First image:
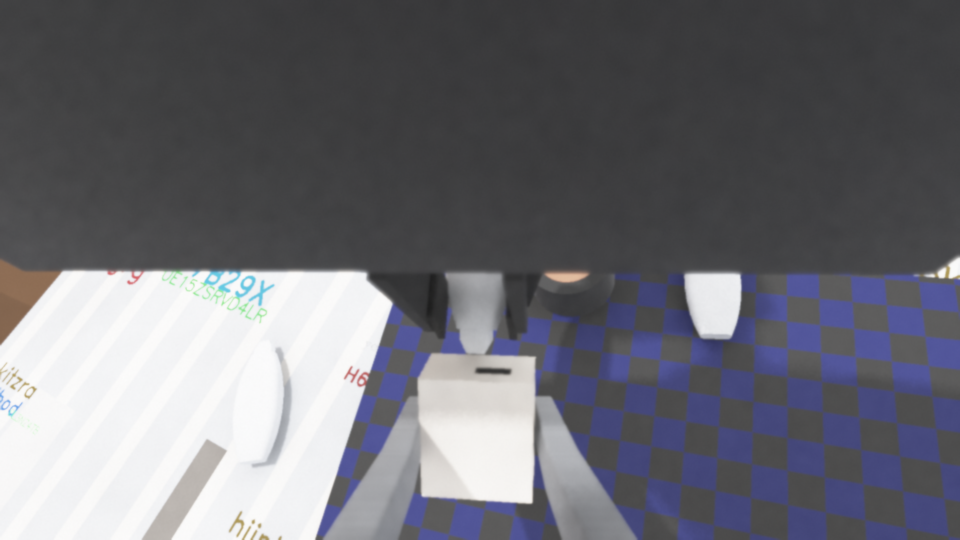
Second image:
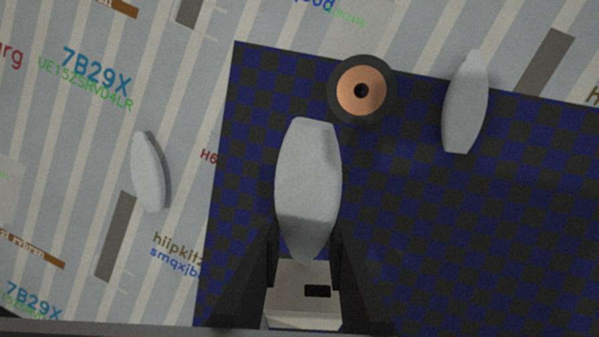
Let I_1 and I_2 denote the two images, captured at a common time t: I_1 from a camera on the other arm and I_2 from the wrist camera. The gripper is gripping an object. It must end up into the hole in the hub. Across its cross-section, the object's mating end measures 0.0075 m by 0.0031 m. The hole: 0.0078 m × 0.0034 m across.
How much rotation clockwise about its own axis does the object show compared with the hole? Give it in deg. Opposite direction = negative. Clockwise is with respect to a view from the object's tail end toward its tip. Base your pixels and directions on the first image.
22
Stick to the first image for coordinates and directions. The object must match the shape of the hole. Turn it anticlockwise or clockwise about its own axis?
Anticlockwise
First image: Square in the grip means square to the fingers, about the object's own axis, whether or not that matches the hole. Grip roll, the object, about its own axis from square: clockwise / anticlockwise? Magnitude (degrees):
22° clockwise
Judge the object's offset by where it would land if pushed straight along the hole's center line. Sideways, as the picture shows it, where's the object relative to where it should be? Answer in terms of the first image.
Too far left
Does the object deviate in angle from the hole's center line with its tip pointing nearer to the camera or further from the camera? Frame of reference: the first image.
Nearer
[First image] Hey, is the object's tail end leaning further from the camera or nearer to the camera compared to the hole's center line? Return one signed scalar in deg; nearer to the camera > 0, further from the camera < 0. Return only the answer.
-21
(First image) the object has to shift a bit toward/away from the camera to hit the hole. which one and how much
toward, 9 mm
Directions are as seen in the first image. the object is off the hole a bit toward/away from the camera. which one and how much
away, 9 mm
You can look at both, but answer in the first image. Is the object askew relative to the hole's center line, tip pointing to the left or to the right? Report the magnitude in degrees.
3° left
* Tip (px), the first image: x=475, y=353
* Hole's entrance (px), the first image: x=493, y=371
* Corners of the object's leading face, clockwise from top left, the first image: x=466, y=353, x=469, y=353, x=484, y=354, x=481, y=354
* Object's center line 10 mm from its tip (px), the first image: x=477, y=311
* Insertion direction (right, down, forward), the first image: [0.01, 0.97, 0.22]
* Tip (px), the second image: x=301, y=261
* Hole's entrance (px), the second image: x=317, y=290
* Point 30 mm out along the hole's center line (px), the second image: x=326, y=253
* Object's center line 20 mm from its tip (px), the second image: x=305, y=213
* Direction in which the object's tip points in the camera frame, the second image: [-0.05, 0.85, 0.53]
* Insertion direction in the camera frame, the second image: [-0.02, 0.61, 0.79]
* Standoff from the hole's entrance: 1 mm
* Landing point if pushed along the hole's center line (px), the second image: x=301, y=262
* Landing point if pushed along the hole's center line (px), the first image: x=475, y=356
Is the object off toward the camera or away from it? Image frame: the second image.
away
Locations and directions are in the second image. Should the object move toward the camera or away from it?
toward
